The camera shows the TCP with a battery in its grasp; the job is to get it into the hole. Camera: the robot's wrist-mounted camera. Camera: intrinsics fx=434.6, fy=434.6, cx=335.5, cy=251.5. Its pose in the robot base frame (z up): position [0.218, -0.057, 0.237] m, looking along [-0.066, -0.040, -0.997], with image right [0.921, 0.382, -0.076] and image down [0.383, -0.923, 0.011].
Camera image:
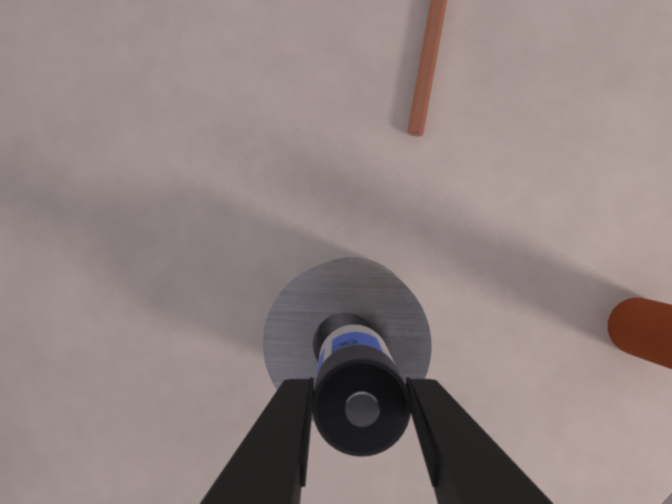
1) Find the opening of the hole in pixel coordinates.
(345, 345)
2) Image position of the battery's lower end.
(353, 358)
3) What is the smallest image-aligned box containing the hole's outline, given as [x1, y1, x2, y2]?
[313, 312, 377, 377]
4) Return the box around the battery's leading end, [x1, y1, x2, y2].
[319, 324, 388, 393]
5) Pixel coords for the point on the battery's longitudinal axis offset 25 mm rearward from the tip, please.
(357, 379)
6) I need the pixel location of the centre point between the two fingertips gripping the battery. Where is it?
(359, 386)
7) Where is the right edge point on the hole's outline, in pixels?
(378, 345)
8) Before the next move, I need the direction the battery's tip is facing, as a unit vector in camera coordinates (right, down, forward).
[0.00, -0.01, 1.00]
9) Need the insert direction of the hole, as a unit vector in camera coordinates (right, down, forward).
[0.08, -0.01, 1.00]
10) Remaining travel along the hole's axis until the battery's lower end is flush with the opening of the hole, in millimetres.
Can't tell exactly from nearly end-on: probably 7 to 26 mm. A side view would settle it.
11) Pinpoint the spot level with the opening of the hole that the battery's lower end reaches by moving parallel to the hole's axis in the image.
(355, 349)
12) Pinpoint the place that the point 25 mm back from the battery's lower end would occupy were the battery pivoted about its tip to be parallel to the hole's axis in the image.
(351, 379)
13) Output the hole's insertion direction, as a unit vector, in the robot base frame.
[0.00, 0.00, -1.00]
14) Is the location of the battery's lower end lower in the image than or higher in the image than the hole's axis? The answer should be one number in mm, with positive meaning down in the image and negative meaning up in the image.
1.9
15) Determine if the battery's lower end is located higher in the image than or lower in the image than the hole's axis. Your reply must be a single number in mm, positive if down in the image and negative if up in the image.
1.9
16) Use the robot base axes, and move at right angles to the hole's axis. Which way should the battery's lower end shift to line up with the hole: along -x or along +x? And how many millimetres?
4.4 mm -x
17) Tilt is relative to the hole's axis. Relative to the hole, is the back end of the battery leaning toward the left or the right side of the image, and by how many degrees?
Toward the right side, 4.4 degrees
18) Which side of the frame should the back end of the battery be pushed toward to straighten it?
Left
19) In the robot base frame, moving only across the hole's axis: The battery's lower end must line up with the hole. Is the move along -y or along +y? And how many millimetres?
0.2 mm +y
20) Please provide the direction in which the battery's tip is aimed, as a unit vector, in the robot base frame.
[-0.07, -0.03, -1.00]
